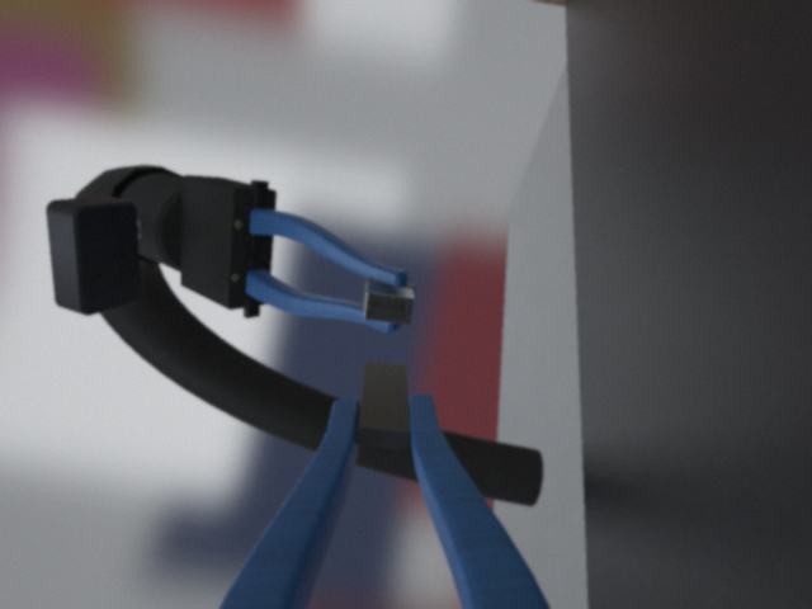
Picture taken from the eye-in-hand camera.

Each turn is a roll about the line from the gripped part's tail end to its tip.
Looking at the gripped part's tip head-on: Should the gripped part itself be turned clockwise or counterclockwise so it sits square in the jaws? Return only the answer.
Clockwise
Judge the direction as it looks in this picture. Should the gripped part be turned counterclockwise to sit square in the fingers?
Yes
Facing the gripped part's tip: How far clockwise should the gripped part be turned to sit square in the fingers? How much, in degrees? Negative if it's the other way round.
12
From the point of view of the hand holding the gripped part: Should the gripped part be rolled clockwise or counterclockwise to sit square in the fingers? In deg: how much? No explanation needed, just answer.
12° counterclockwise
